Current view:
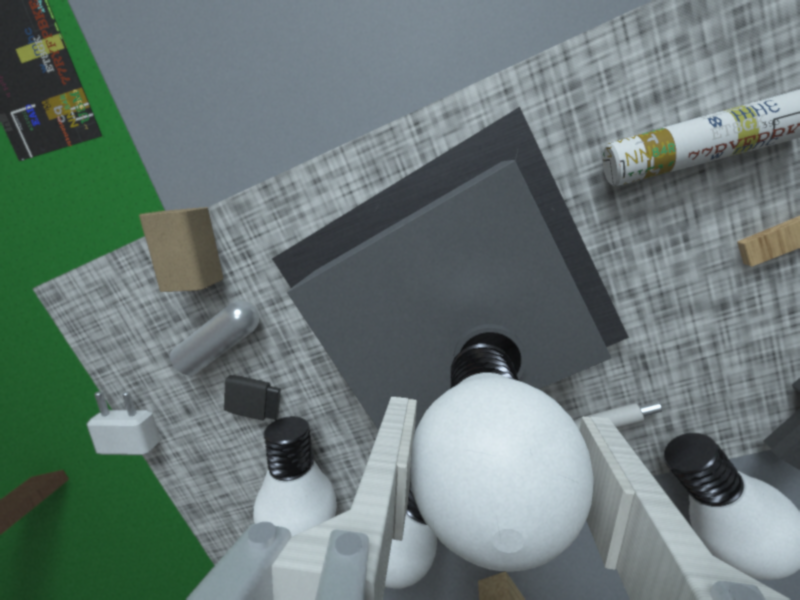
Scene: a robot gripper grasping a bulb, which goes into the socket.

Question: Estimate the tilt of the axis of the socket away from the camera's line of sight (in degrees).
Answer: 26 deg

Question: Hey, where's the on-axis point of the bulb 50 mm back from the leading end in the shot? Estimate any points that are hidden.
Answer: (494, 452)

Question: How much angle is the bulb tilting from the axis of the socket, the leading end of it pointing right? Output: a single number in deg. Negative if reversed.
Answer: 0

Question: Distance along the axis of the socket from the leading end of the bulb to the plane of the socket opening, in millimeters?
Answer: 10.4 mm

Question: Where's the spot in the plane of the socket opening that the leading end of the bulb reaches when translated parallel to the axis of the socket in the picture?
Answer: (480, 360)

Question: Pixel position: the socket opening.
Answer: (489, 360)

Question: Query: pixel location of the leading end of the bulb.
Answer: (482, 371)

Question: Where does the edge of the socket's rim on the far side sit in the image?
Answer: (494, 388)

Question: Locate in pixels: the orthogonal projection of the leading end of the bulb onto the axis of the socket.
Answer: (492, 372)

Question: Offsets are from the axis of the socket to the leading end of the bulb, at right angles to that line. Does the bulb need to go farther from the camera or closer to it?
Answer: Farther from the camera, by 1.0 mm.

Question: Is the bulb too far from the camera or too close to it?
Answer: Too close to the camera, by 1.0 mm.

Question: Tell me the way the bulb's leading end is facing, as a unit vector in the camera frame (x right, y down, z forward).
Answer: [0.12, -0.30, 0.95]
